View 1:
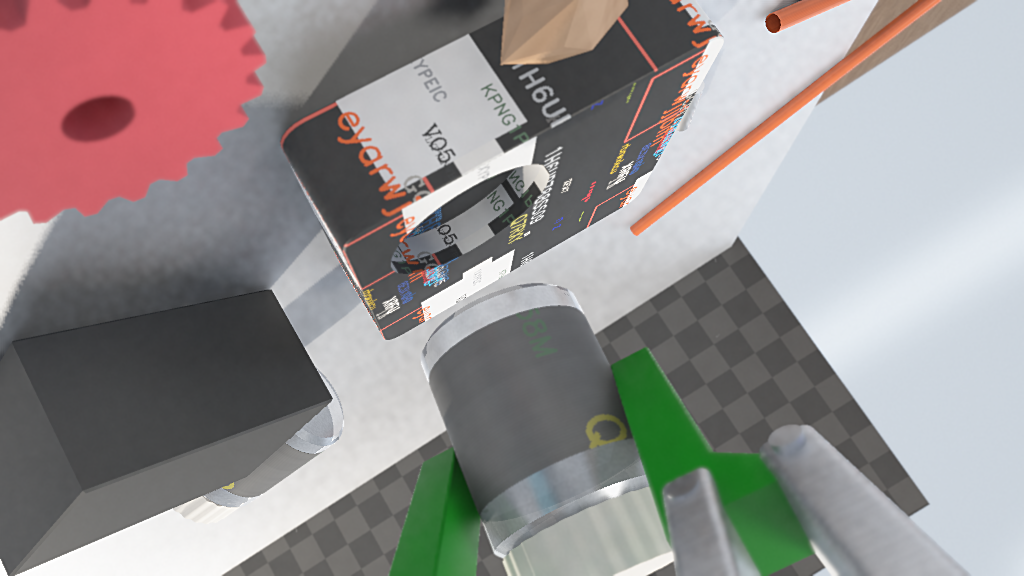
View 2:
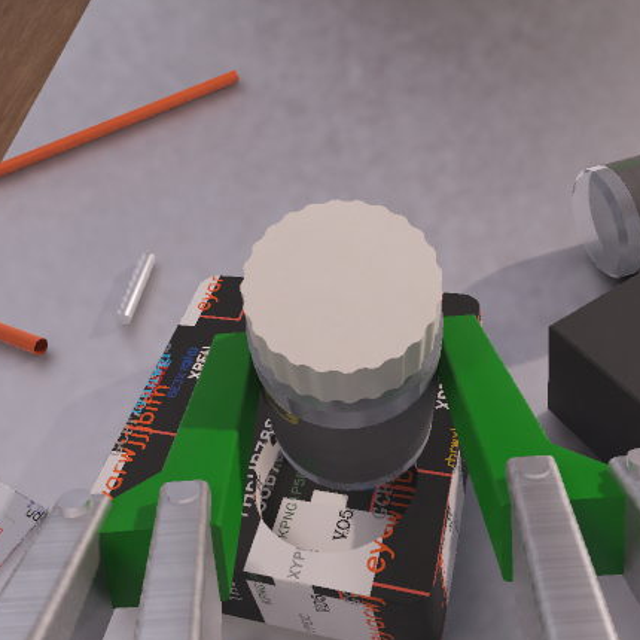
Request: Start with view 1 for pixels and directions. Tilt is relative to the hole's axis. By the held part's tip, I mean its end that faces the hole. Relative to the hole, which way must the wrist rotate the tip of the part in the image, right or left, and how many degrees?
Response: Left, 7.1 degrees
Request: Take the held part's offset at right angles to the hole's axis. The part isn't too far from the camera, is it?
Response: Yes, it is.
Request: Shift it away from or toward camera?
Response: Toward
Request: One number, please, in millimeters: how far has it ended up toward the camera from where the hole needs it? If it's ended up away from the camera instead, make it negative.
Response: -0.7 mm
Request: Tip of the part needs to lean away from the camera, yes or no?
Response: No
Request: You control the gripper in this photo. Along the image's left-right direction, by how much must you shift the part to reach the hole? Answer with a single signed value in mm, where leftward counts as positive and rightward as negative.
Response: -7.8 mm
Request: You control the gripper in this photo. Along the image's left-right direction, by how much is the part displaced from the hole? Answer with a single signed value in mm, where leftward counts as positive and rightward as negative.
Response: +7.8 mm
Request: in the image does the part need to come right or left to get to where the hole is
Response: right
